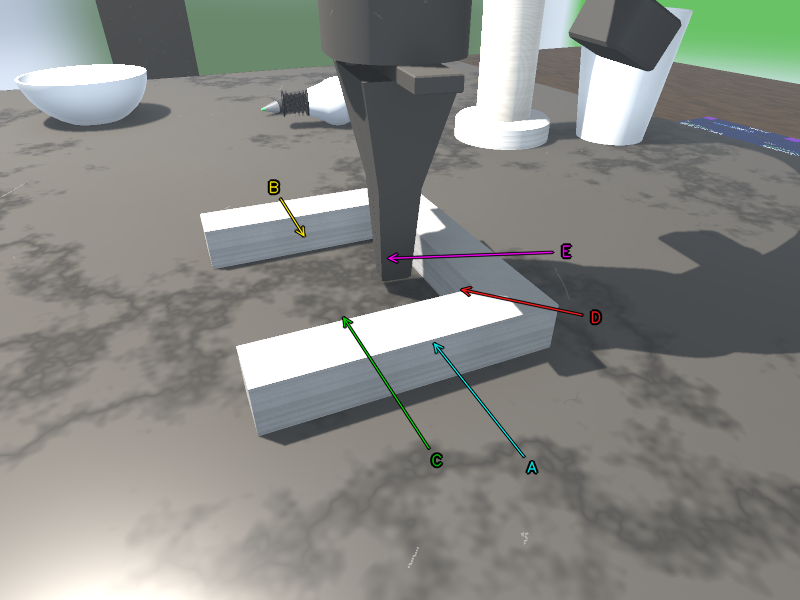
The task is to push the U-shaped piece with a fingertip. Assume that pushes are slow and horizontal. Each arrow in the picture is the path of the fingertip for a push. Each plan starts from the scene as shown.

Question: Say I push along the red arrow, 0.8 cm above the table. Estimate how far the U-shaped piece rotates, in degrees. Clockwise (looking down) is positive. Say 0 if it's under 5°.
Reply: 8

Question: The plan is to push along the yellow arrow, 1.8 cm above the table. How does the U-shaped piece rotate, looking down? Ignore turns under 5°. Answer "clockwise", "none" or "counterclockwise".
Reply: counterclockwise

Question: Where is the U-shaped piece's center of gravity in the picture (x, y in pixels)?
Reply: (380, 266)
